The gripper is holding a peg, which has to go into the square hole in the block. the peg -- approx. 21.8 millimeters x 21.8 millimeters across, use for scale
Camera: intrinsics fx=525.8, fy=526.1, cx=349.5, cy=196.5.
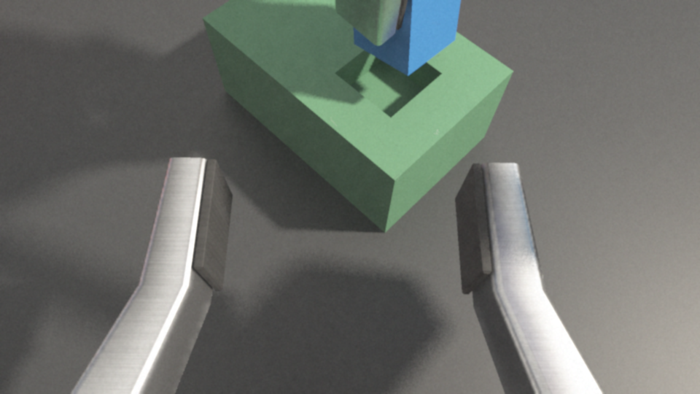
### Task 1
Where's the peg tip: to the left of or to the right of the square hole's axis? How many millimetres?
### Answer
4 mm right
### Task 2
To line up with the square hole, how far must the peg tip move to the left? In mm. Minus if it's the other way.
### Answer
4
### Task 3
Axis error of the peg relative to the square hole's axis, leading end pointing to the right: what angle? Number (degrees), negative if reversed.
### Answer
4.7
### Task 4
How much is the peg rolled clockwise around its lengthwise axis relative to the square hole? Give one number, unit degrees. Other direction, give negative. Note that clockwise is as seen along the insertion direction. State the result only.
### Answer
0.0
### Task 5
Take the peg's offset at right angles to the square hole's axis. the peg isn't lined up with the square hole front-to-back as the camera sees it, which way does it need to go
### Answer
forward, toward the camera
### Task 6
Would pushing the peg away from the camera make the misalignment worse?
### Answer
Yes
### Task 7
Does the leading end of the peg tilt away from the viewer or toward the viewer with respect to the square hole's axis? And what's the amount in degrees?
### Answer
9.0 degrees toward
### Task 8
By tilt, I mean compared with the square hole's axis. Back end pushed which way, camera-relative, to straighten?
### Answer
Toward the camera.
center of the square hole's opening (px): (388, 73)
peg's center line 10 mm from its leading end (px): (405, 17)
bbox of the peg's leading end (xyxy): [359, 18, 449, 75]
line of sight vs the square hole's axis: 40.2 degrees
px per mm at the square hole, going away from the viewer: 2.4
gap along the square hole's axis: 12 mm
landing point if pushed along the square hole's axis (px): (400, 70)
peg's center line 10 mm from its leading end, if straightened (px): (407, 21)
